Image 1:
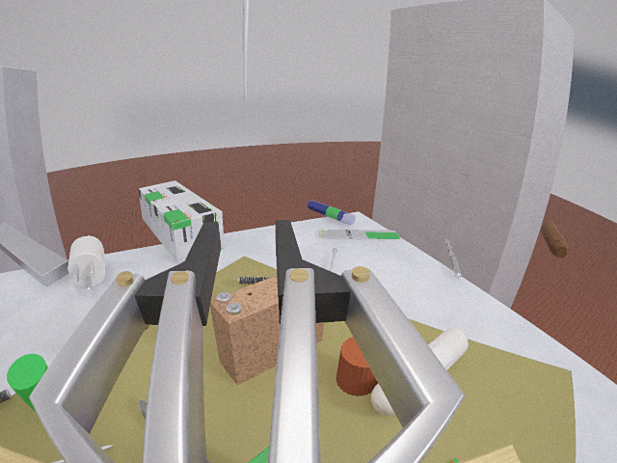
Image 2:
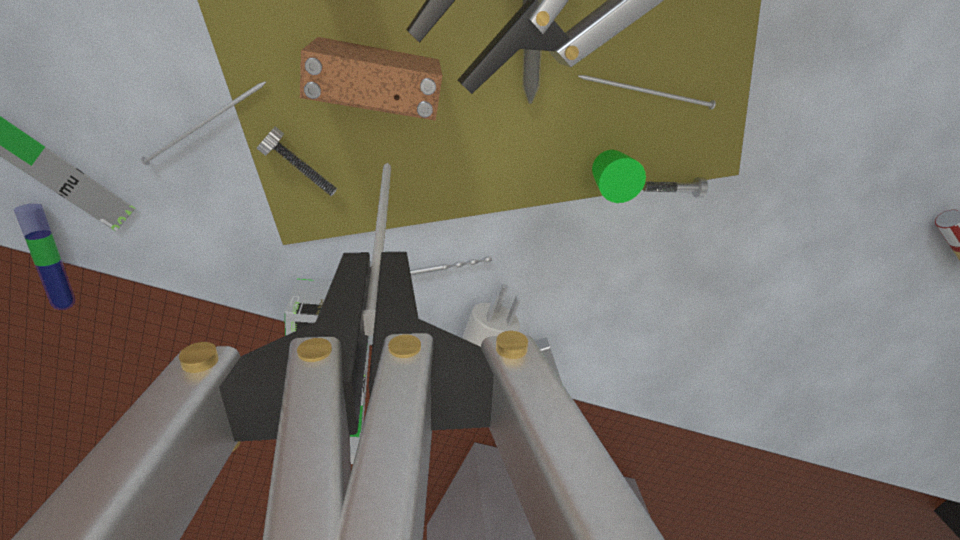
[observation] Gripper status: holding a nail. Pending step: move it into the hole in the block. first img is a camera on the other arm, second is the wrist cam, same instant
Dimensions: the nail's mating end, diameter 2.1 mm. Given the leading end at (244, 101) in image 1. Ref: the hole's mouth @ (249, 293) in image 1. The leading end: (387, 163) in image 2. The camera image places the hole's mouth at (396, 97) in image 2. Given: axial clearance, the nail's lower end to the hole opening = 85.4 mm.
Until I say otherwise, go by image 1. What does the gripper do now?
It's lined up and straight, so slide it straight in.
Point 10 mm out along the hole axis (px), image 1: (248, 275)
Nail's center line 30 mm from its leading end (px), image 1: (245, 23)
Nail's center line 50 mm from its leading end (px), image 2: (378, 247)
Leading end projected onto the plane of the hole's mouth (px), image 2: (397, 96)
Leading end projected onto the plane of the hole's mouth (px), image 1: (249, 293)

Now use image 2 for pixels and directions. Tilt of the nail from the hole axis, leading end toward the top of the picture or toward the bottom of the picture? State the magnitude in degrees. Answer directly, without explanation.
Up, 1°

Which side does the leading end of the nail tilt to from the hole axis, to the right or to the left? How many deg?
0°
